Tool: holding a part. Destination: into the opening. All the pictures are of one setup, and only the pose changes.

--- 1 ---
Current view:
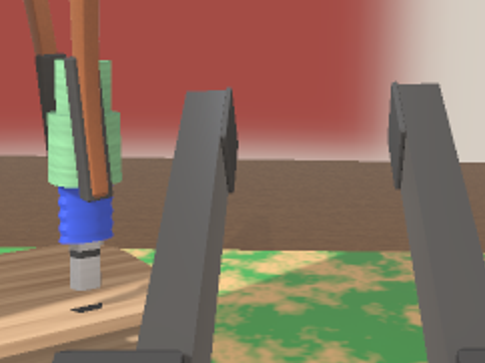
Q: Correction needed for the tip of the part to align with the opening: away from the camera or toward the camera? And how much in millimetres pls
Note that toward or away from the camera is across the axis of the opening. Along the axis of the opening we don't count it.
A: 0.0 mm
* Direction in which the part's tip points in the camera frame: [-0.02, 0.99, 0.17]

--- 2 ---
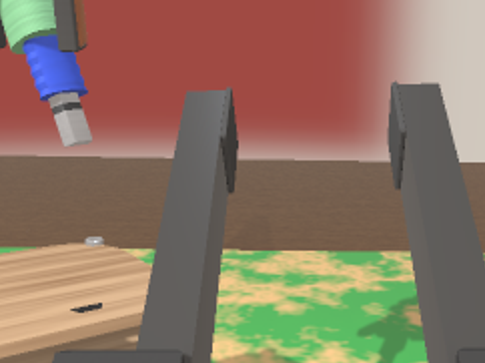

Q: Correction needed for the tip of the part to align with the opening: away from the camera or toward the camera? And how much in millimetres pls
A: Toward, 4.0 mm
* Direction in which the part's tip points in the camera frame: [0.34, 0.93, -0.10]

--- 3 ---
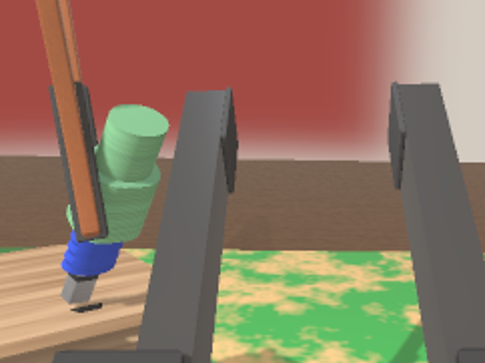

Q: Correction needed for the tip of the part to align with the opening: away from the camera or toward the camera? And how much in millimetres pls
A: Toward, 1.4 mm
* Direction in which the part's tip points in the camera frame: [-0.37, 0.77, 0.53]

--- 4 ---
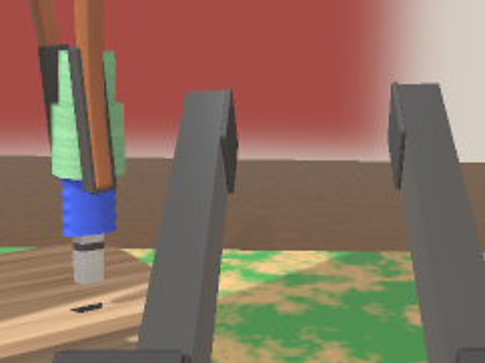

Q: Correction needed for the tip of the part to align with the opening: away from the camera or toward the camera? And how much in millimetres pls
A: Away, 1.5 mm
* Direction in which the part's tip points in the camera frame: [-0.02, 0.99, 0.16]

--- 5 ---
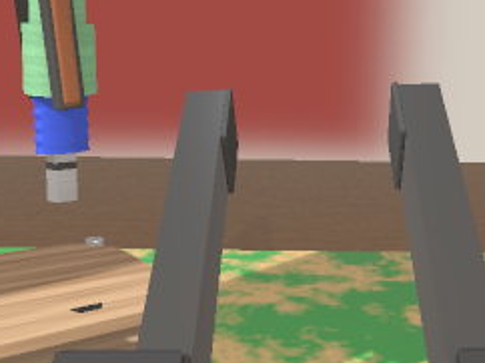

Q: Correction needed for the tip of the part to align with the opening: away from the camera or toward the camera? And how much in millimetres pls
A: Toward, 7.9 mm
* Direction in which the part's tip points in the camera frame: [-0.02, 0.98, 0.22]
